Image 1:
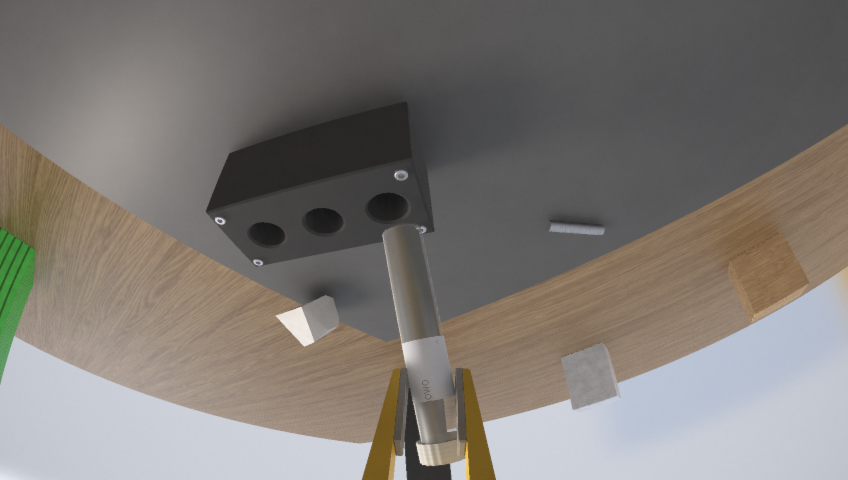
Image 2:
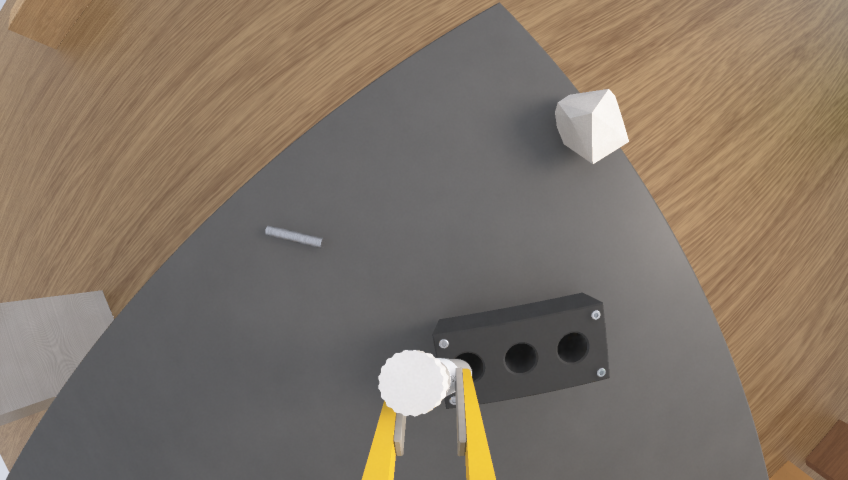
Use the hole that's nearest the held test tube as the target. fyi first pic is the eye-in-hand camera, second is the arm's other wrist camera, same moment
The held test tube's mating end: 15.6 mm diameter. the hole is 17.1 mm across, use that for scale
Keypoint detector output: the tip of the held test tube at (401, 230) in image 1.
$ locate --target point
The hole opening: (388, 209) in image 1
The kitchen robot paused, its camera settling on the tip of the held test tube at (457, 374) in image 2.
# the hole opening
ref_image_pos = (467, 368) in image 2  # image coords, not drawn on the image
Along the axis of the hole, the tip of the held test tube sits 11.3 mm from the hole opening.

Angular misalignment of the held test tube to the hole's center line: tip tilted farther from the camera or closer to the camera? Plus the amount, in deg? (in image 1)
Closer, 18°
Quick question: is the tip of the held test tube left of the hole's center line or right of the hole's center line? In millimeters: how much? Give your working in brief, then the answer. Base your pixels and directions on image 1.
Tip at (401, 230), hole at (388, 209)
Gap along the axis ≈ 11.3 mm
Pushed straight in, it lands at (400, 209)
Its miss has a component of 12.3 px right
Scale that way ≈ 2.42 px/mm
Offset = 12.3 / 2.42 = 5.1 mm
Final answer: Right, 5.1 mm
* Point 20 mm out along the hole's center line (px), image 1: (389, 247)
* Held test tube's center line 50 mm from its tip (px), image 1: (426, 357)
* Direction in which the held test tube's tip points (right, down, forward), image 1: [-0.19, -0.93, 0.33]
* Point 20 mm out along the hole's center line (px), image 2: (466, 381)
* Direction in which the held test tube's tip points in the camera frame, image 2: [0.23, 0.31, 0.92]
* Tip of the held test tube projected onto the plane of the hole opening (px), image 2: (458, 367)
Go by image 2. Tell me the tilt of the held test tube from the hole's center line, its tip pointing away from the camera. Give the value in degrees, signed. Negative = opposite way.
+18
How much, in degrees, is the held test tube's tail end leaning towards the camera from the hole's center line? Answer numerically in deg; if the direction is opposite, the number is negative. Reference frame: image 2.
+18
